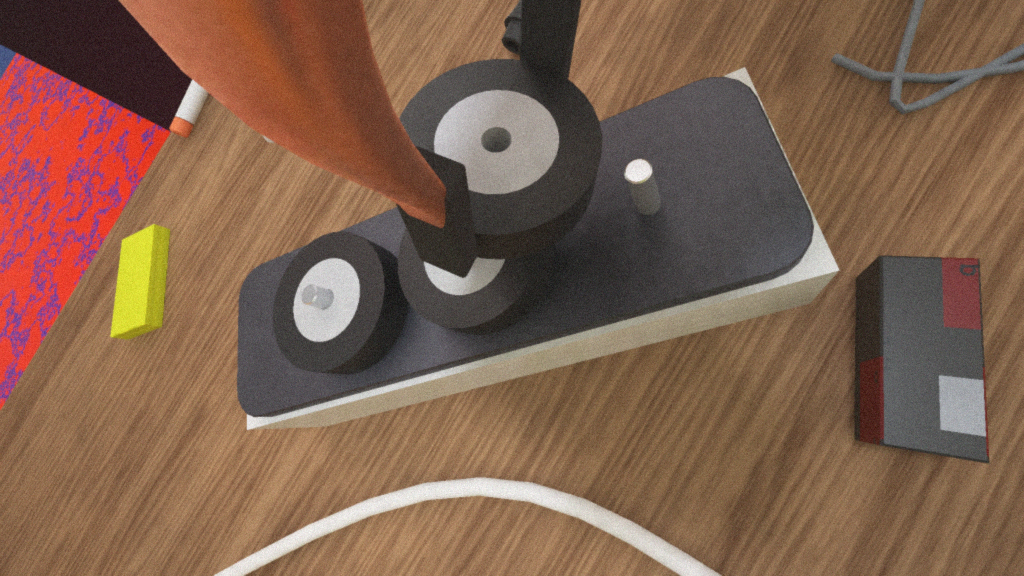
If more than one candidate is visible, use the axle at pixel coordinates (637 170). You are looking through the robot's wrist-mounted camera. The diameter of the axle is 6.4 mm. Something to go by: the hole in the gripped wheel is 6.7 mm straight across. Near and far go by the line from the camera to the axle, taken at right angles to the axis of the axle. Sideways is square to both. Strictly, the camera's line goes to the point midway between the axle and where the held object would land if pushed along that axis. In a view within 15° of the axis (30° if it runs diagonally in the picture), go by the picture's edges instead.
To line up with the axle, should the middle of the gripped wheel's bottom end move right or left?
right
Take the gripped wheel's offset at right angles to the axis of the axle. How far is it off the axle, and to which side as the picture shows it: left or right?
28 mm to the left
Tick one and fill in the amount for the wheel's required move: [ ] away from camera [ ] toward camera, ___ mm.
Toward camera, 14 mm
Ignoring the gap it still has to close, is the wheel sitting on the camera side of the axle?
No
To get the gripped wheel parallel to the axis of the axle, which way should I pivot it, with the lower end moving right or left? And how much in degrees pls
21° right
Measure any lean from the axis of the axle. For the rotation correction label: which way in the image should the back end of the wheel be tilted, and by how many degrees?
Left, 21°
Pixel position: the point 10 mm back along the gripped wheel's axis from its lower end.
(497, 149)
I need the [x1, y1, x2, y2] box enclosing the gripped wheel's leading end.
[407, 100, 593, 260]
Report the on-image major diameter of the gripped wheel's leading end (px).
187
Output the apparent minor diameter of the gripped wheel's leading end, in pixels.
159
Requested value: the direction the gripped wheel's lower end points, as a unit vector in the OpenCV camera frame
[0.04, 0.35, 0.94]
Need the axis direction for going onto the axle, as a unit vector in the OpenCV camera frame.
[0.39, 0.25, 0.89]
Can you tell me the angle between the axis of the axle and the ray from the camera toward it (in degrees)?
29
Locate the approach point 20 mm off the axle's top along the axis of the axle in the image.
(622, 123)
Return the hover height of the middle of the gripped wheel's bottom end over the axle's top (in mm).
9
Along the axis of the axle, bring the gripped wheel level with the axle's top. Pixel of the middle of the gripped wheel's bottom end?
(514, 190)
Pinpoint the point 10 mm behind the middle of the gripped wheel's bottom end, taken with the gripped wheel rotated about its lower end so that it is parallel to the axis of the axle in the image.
(481, 154)
